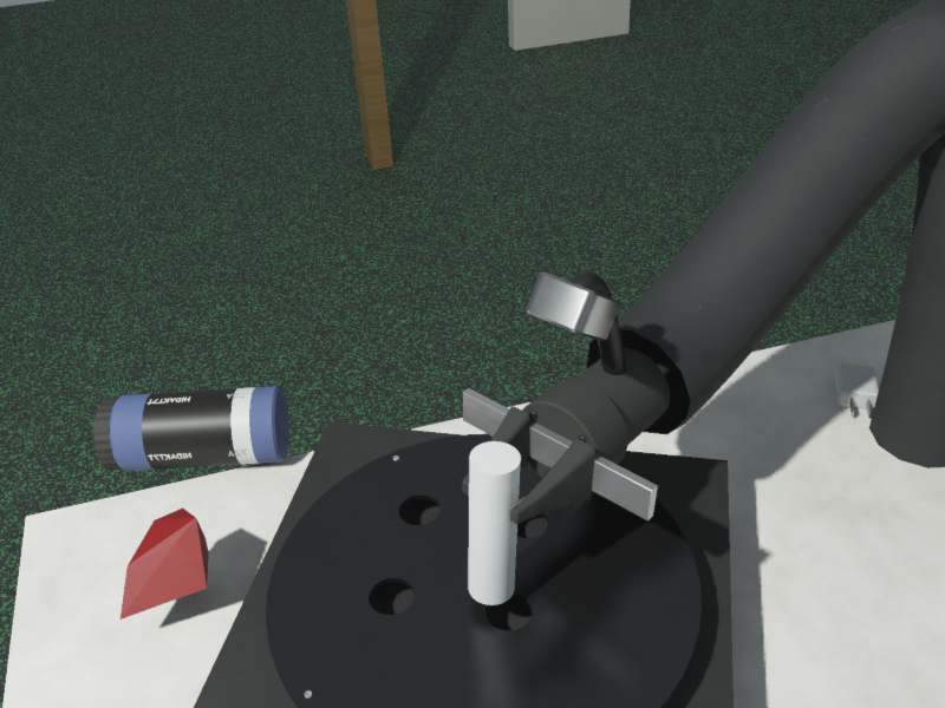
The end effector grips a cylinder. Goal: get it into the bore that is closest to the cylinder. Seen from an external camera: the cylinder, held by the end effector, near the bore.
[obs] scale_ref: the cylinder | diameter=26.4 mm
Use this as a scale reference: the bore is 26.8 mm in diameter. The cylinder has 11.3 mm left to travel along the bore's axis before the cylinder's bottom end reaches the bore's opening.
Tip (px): [491, 587]
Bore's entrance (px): [508, 611]
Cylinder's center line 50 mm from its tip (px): [493, 523]
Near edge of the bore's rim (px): [509, 630]
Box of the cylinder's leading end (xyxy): [468, 569, 514, 605]
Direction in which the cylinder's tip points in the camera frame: [-0.01, 0.83, 0.56]
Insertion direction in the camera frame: [0.05, 0.80, 0.60]
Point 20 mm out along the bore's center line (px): [507, 588]
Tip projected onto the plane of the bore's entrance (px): [492, 599]
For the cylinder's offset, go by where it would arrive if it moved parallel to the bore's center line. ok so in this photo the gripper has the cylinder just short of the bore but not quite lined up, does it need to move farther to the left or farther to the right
farther to the right
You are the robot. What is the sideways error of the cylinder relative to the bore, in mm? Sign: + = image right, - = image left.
-9.3 mm
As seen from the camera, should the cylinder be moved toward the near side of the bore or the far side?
near
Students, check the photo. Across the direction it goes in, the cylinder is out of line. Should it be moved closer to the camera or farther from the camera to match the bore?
Closer
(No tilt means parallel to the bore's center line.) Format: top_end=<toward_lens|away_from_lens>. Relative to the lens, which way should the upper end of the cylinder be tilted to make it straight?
top_end=toward_lens
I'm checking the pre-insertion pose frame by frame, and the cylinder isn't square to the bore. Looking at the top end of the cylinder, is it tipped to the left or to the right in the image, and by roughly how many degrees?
To the right, about 3.3°
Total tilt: 4.4 deg
